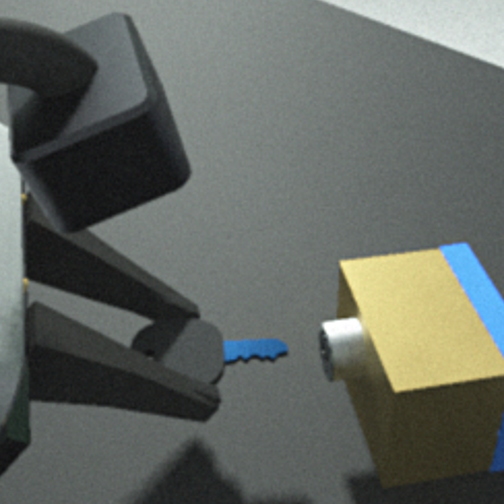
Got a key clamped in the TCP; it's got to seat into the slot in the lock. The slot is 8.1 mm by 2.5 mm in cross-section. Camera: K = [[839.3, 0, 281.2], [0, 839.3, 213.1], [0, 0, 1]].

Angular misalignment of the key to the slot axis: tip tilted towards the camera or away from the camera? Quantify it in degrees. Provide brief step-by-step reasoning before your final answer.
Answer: If it were straight, the key would be seen about 81° from end-on
It's seen about 86° from end-on
Its rear end leans 86 - 81 = 5° away from the camera, so its tip points towards the camera
Answer: towards, 5 degrees
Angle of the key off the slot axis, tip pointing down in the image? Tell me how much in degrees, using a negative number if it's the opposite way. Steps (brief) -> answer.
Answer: Tip at [287, 350]
30 mm back along its center line: [185, 356]
If it were straight, that would be at [186, 364]
The difference has a component of 8.9 px up in the image
At about 3.48 px/mm, that's 8.9 / 3.48 = 2.6 mm
Its rear end leans asin(2.6 / 30) = 5° that way, so its tip points down in the image
Answer: 5
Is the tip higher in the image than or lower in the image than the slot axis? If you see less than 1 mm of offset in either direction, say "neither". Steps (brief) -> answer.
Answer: Tip at [287, 350], slot at [325, 352]
Gap along the axis ≈ 10.3 mm
Pushed straight in, it lands at [321, 345]
Its miss has a component of 8.0 px up in the image
Scale that way ≈ 3.43 px/mm
Offset = 8.0 / 3.43 = 2.3 mm
Answer: higher
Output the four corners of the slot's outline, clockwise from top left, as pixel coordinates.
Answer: [321, 340], [328, 359], [328, 365], [321, 346]
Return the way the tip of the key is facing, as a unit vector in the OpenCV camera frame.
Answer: [1.00, -0.05, 0.07]
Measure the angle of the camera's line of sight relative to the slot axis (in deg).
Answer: 79 degrees
